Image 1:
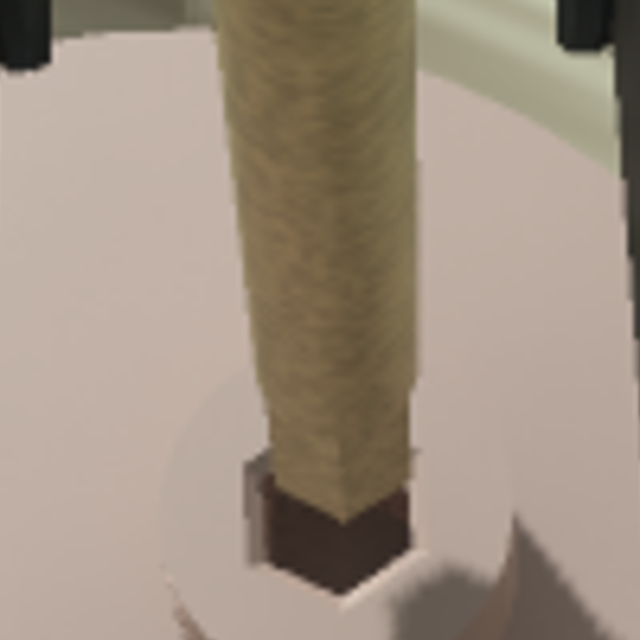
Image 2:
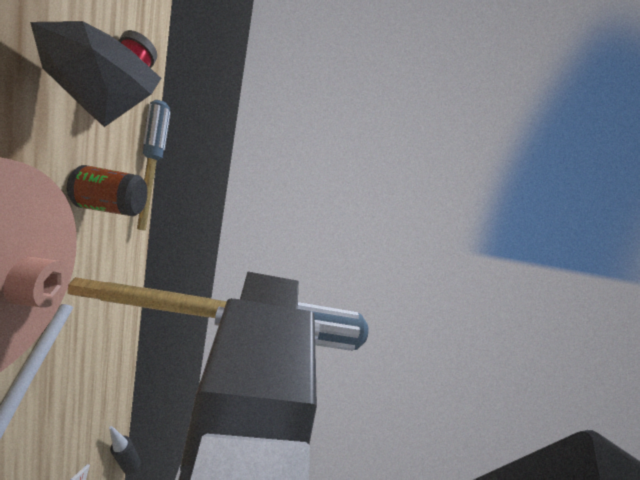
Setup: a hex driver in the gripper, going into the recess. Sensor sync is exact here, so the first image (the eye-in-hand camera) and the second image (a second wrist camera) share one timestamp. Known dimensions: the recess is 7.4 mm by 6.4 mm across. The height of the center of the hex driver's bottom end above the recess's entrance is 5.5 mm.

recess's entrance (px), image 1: (335, 508)
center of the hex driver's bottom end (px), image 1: (342, 448)
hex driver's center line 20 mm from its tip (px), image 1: (330, 259)
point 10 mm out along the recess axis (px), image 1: (321, 421)
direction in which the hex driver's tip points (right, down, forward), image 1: [0.01, 0.57, 0.82]
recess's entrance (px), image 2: (52, 283)
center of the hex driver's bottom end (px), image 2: (72, 286)
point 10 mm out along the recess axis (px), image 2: (86, 288)
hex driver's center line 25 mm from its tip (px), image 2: (151, 298)
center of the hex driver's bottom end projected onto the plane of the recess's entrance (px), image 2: (54, 283)
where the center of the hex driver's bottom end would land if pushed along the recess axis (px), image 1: (349, 494)
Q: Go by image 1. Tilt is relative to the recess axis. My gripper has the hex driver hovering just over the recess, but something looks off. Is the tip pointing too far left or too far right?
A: Too far left.
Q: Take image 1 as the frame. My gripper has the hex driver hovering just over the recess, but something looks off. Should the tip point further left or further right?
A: Further right.
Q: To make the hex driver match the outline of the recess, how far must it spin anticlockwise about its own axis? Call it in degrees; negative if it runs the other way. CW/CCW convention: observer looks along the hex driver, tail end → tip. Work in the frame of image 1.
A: 3
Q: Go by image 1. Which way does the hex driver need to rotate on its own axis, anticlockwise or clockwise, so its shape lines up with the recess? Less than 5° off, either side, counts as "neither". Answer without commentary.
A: neither
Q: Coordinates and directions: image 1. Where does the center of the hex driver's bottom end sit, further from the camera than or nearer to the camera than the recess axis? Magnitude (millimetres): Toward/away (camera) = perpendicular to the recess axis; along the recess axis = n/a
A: 0.5 mm further
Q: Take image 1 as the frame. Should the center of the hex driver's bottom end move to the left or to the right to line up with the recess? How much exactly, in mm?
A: 0.7 mm left
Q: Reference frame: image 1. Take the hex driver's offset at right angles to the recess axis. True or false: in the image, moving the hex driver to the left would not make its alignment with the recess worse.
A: True
